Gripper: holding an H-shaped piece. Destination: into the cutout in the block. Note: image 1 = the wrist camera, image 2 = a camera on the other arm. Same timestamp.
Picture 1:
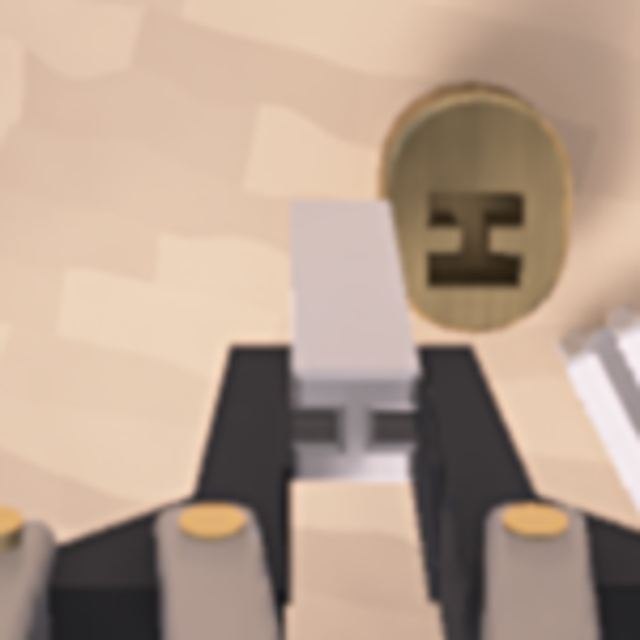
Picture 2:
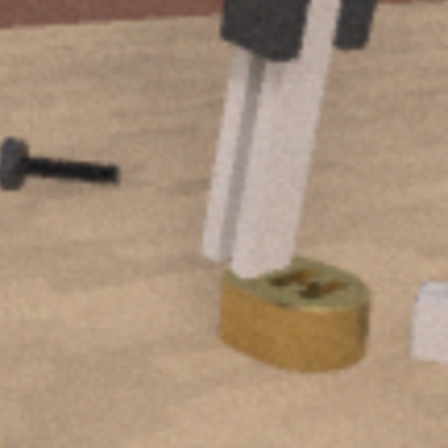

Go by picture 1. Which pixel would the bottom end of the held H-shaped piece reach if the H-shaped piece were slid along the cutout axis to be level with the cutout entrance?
(336, 231)
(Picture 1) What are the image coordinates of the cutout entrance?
(475, 240)
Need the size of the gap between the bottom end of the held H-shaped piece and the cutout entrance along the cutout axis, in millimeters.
8 mm
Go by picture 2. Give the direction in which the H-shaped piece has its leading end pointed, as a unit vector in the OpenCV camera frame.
[-0.18, 0.92, 0.36]
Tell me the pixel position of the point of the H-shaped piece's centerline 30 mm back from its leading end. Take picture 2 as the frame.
(273, 98)
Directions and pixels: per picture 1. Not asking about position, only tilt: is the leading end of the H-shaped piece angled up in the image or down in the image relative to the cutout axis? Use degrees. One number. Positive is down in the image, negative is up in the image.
-7.1
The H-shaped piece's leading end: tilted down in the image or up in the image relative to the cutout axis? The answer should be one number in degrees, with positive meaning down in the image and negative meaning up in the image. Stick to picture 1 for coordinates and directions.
-7.1
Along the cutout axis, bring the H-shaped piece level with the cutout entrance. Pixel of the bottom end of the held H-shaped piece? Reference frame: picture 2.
(241, 304)
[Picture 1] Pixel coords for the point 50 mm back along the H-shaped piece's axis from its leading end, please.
(355, 428)
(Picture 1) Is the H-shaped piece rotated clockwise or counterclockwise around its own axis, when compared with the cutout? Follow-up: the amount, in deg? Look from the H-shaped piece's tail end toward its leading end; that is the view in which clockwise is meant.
0.0 degrees
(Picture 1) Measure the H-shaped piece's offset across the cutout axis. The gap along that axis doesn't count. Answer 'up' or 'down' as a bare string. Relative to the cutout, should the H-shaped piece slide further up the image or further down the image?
down
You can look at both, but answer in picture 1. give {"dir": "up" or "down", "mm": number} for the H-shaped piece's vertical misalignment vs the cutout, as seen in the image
{"dir": "up", "mm": 1}
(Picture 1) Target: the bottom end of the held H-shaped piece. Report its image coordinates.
(338, 244)
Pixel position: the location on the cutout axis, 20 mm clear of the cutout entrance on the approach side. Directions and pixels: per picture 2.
(316, 177)
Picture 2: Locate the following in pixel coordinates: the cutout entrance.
(307, 283)
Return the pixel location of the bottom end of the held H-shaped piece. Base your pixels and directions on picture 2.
(244, 263)
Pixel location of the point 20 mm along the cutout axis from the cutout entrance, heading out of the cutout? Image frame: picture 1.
(493, 277)
